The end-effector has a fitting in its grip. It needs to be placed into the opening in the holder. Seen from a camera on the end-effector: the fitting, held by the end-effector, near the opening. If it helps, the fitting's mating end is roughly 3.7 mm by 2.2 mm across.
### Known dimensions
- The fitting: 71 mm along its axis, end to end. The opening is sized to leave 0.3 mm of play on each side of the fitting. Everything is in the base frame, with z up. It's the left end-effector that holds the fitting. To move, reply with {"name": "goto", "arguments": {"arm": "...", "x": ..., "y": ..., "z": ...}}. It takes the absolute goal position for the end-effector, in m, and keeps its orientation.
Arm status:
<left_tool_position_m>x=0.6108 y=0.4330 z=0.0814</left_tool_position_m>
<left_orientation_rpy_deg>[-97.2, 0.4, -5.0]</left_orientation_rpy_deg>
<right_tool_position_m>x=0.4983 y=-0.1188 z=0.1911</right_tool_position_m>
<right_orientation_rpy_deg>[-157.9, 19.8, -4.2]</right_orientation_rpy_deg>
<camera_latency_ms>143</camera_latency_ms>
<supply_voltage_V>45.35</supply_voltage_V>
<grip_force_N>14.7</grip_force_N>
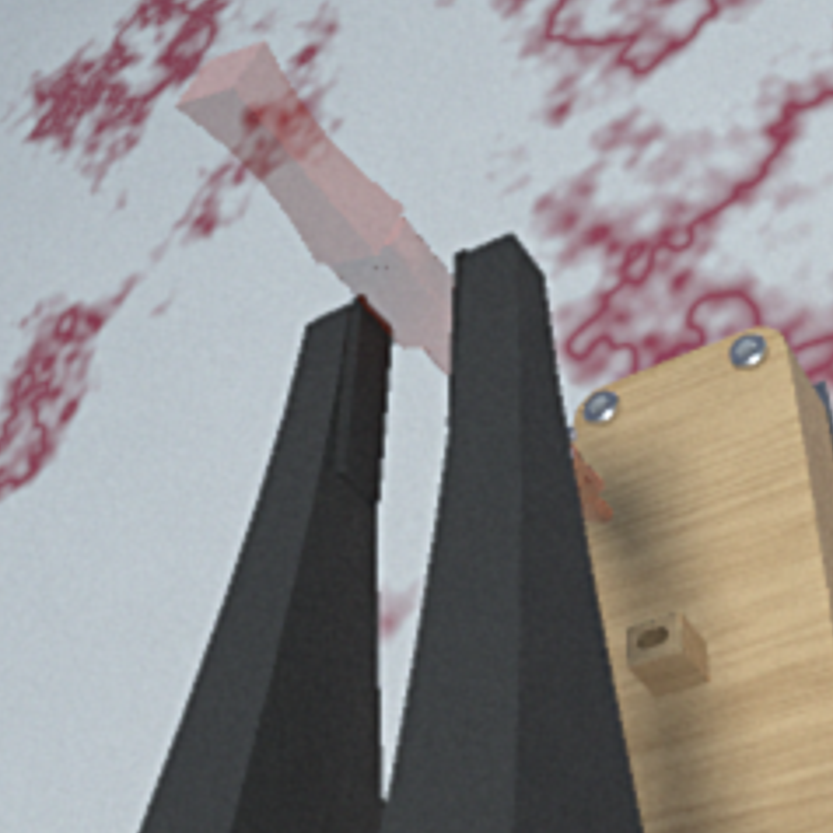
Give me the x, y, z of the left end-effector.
x=0.6108 y=0.4330 z=0.0814
